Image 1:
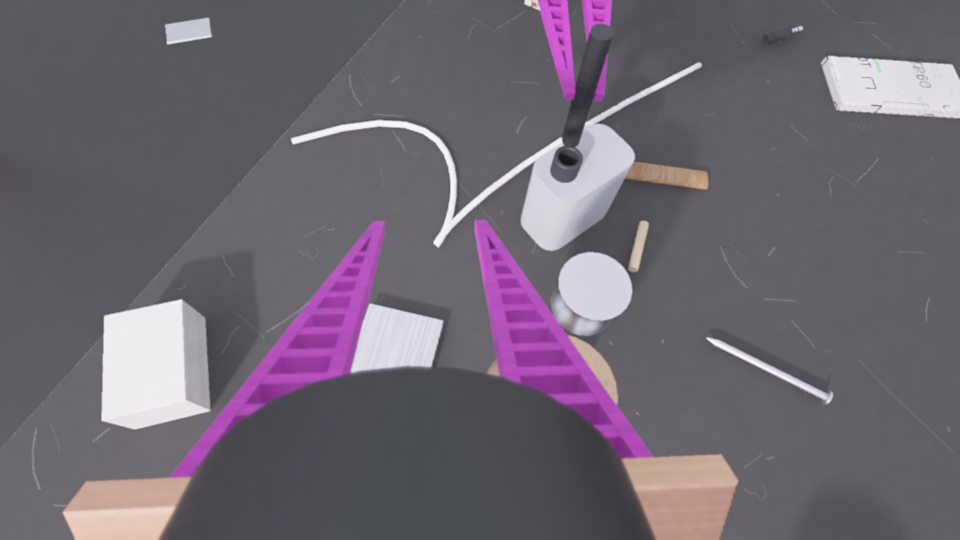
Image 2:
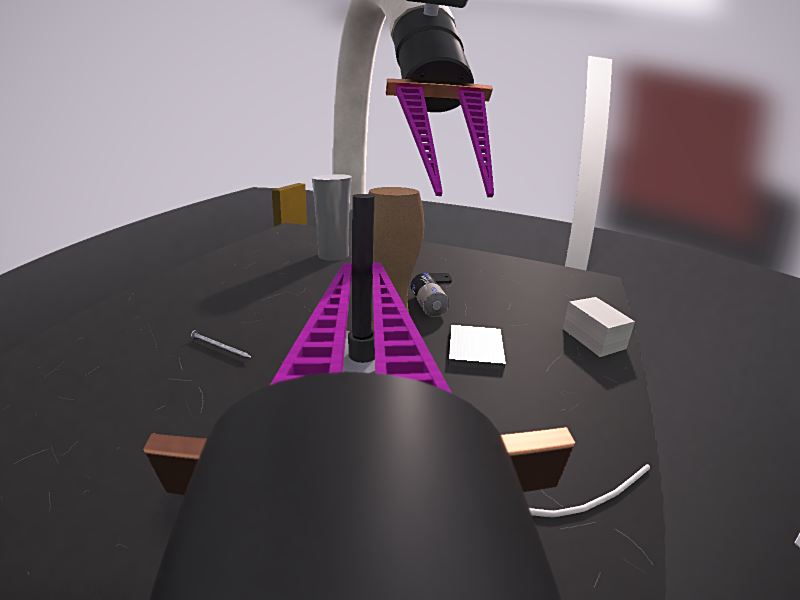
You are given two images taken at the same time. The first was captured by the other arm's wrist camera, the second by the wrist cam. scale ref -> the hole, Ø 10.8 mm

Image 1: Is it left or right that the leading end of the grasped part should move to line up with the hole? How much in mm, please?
Right, 1.9 mm

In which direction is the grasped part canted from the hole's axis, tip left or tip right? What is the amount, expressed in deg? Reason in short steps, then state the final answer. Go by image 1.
Tip at [570, 140]
50 mm back along its center line: [591, 66]
If it were straight, that would be at [594, 66]
The difference has a component of 2.6 px left
At about 2.29 px/mm, that's 2.6 / 2.29 = 1.1 mm
Its top leans asin(1.1 / 50) = 1° that way, so its tip points right
Answer: Right, 1 deg

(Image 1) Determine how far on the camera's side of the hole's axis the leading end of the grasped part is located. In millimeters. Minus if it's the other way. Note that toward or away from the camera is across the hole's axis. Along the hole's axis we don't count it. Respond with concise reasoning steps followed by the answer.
Image 1: tip at [570, 140], hole at [568, 156]
Image 2: tip at [361, 332], hole at [362, 333]
Let g be the gap along the axis, d the offset away from image 1's camera, and s the offset to the right in image 1
s ≈ -1.9 mm
In image 1 it looks 8.3 mm out along the axis: 0.63 g + 0.78 d = 8.3
In image 2 it looks 0.8 mm out along the axis: 0.86 g - 0.48 d + 0.17 s = 0.8
Solving: g = 5.0 mm, d = 6.6 mm
Answer: -6.6
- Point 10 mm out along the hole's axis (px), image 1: [572, 144]
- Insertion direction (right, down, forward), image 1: [-0.05, 0.42, 0.91]
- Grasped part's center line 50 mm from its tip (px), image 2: [362, 235]
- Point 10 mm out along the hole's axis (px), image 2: [362, 317]
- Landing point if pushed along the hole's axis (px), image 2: [361, 340]
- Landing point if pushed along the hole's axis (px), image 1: [568, 146]

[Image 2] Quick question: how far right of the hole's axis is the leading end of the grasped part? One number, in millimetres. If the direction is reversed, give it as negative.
-0.5

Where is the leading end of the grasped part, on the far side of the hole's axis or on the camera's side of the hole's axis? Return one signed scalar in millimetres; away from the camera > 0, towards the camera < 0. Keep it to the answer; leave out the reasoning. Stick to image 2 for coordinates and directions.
-6.9
